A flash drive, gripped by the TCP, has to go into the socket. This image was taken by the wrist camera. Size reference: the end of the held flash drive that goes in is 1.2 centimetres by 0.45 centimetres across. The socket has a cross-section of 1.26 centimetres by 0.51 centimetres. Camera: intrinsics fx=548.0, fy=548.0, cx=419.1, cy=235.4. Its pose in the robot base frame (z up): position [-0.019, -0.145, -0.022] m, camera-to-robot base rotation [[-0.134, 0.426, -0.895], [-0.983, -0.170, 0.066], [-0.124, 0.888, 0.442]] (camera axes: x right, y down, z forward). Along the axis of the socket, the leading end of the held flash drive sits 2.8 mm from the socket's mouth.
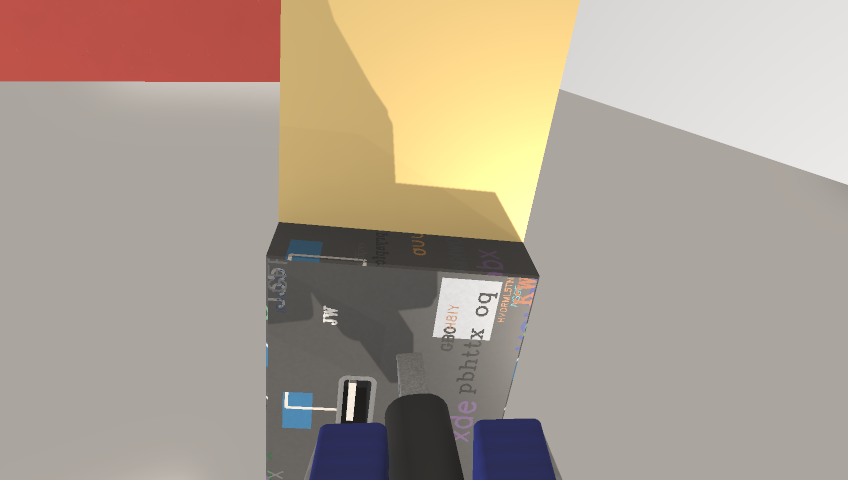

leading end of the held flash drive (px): x=410, y=379
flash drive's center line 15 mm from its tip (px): x=419, y=440
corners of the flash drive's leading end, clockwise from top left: x=396, y=353, x=421, y=351, x=423, y=404, x=399, y=407
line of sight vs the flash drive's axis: 38 degrees
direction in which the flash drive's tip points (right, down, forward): [-0.11, -0.39, 0.91]
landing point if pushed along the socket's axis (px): x=409, y=369

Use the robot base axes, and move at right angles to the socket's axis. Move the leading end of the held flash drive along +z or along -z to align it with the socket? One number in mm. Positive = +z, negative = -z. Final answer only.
9.5

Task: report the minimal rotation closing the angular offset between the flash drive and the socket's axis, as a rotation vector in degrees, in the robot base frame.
[-1, -4, 2]

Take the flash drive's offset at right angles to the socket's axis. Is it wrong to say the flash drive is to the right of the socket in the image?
No

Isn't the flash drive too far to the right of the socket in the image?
Yes

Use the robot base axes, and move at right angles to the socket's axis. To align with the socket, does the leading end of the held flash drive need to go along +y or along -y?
+y

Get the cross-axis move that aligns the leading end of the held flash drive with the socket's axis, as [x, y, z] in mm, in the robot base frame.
[1.9, 9.1, 9.5]

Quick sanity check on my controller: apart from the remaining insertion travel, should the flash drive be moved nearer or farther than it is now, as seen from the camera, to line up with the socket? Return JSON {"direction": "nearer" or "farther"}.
{"direction": "farther"}

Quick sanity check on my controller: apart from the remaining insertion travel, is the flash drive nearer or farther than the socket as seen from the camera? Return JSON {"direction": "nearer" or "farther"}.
{"direction": "nearer"}

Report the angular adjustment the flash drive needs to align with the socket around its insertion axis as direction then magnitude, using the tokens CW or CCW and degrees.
CW 9

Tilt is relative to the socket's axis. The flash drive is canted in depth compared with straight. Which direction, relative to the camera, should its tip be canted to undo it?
Toward the camera

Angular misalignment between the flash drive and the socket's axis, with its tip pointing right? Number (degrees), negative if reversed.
-2

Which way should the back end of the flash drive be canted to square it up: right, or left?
It should be canted left.
